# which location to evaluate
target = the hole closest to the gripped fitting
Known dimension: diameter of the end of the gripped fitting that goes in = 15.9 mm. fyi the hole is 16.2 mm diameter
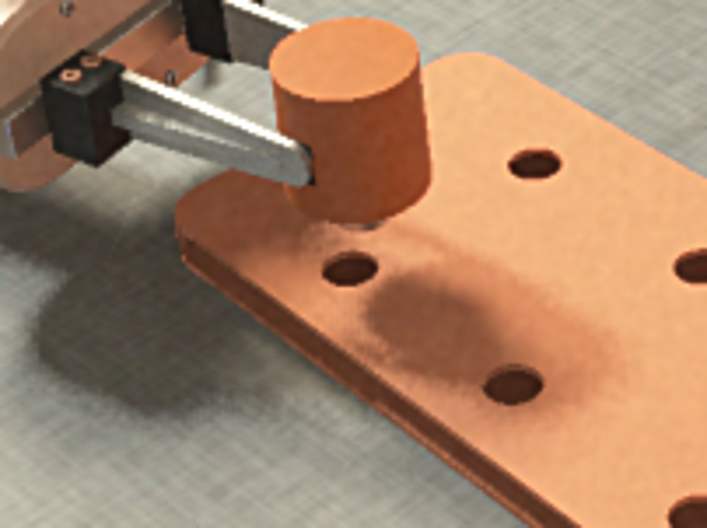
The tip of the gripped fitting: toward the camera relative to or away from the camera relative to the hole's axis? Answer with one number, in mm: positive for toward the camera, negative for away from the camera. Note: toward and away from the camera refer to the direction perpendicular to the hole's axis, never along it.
2
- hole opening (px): (350, 268)
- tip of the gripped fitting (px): (363, 215)
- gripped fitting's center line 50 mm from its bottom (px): (344, 62)
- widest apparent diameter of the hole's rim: 58 px
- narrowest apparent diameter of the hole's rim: 36 px
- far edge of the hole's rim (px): (348, 250)
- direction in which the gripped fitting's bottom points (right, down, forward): [0.07, 0.81, 0.59]
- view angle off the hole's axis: 52 degrees
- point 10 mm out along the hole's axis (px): (346, 240)
